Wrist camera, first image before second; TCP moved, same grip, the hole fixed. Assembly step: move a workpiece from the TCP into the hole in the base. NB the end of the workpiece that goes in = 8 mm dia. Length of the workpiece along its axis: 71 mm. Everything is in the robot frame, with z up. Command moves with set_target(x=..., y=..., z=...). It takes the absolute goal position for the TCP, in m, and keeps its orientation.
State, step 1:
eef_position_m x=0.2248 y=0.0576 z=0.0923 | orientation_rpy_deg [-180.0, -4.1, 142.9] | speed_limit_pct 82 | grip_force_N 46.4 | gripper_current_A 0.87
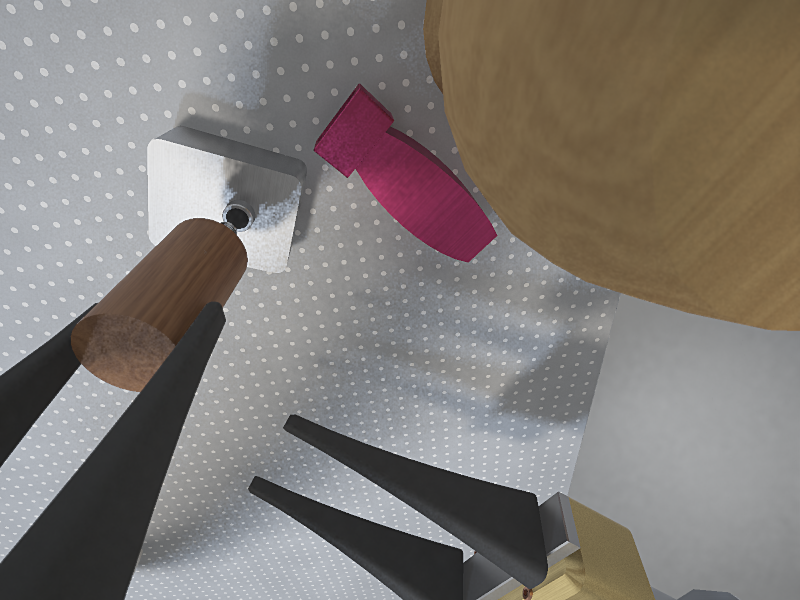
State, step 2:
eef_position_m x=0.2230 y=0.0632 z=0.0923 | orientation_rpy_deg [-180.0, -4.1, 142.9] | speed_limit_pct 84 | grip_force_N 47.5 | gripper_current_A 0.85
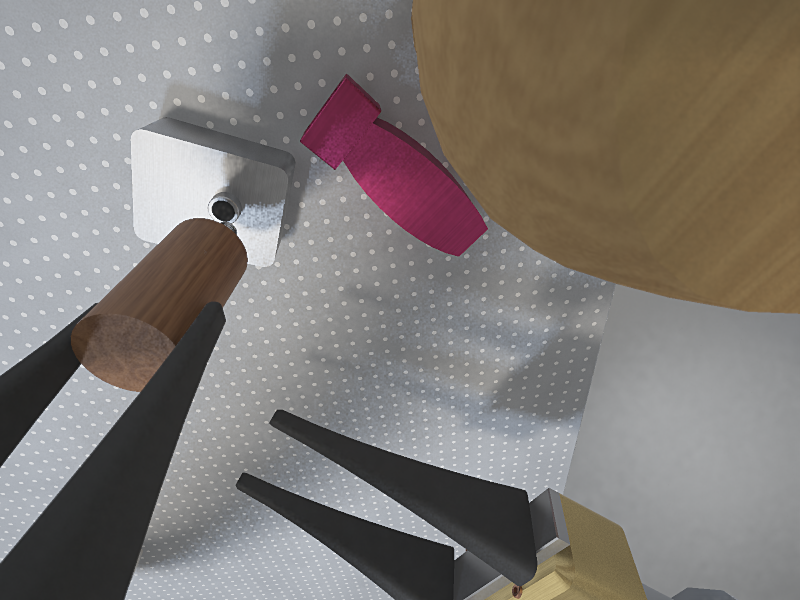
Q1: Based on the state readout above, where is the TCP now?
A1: x=0.2230 y=0.0632 z=0.0923
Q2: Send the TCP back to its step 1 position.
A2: set_target(x=0.2248, y=0.0576, z=0.0923)
